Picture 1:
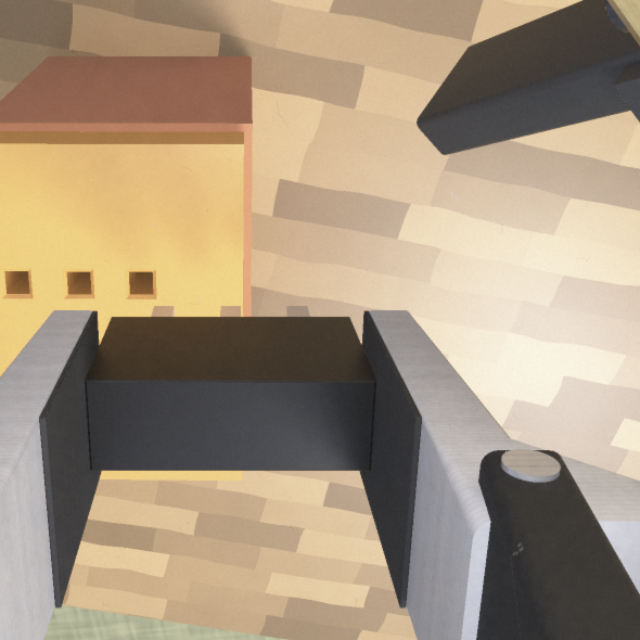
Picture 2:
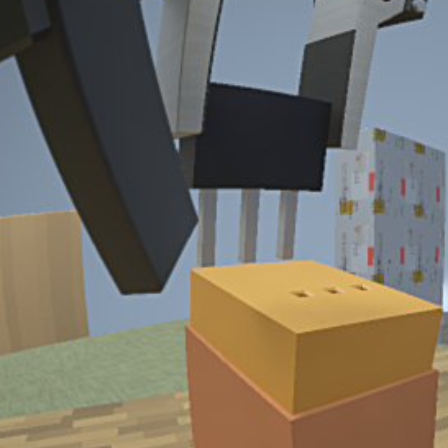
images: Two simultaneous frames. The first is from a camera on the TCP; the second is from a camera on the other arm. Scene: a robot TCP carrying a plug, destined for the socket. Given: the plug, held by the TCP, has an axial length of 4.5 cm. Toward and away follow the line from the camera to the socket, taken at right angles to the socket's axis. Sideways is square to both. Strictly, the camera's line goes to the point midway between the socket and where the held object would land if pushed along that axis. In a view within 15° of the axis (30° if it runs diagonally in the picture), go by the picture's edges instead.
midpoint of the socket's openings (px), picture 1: (78, 284)
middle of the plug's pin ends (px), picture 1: (230, 315)
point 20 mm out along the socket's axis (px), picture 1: (55, 317)
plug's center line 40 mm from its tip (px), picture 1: (230, 410)
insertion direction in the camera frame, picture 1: [0.02, -0.33, 0.94]
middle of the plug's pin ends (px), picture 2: (247, 261)
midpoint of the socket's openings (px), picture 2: (334, 290)
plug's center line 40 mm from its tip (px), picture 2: (258, 111)
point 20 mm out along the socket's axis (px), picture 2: (341, 226)
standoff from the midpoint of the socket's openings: 10.1 mm
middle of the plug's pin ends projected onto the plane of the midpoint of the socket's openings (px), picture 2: (245, 297)
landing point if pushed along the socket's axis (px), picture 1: (231, 298)

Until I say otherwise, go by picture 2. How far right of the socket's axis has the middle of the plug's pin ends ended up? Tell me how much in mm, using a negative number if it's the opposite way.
-25.9

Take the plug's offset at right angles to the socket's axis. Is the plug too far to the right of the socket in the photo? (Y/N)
N

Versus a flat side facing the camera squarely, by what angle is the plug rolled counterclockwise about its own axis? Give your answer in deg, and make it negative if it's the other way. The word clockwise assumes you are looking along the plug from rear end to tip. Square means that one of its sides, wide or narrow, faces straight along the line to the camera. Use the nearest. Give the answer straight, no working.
+27

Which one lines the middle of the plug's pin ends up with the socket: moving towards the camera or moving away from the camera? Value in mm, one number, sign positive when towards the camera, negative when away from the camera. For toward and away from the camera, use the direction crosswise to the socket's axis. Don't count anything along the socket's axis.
-14.3

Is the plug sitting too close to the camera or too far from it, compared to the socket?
Too close

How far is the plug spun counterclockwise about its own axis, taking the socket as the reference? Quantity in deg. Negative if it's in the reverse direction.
0

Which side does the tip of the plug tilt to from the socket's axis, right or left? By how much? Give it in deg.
right, 1°

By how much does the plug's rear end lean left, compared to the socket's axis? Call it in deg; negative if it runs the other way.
+1
